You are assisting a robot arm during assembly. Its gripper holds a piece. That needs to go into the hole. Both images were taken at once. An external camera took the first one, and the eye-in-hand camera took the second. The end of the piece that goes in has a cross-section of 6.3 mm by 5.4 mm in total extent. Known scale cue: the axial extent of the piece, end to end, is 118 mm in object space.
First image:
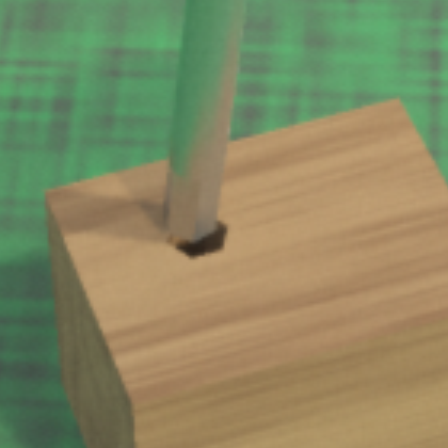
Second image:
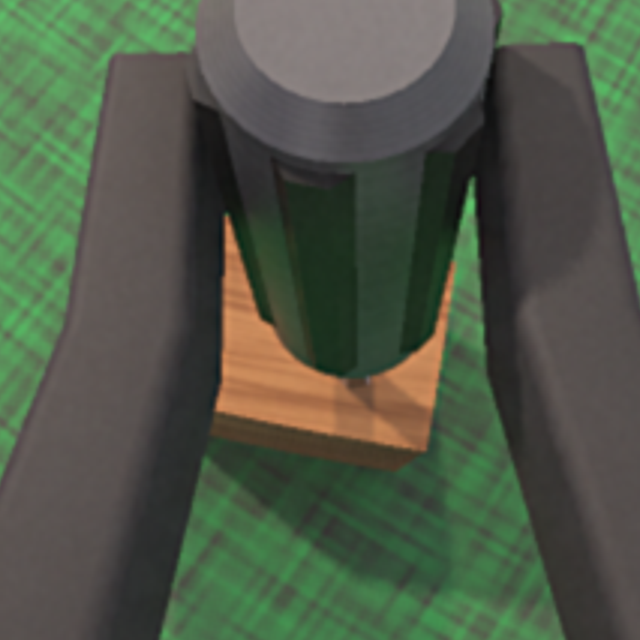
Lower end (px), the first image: [188, 224]
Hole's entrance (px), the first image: [197, 234]
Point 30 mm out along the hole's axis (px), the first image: [190, 38]
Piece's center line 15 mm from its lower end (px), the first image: [200, 126]
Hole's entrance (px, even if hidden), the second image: [351, 363]
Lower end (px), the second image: [353, 372]
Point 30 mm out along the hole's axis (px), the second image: [374, 322]
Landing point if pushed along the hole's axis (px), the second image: [353, 372]
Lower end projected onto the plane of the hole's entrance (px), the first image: [188, 226]
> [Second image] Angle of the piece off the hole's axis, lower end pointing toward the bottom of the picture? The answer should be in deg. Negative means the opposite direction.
2
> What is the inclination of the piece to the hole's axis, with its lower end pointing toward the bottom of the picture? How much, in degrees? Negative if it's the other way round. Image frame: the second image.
2
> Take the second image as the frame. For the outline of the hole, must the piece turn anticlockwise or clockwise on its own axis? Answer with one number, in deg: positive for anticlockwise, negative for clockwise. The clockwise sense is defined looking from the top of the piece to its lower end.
-20
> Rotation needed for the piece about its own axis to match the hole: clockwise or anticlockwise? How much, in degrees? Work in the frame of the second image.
20 degrees clockwise
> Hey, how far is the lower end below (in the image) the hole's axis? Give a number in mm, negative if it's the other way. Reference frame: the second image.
2
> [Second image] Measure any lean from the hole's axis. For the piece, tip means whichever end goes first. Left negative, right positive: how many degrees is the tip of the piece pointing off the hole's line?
6°
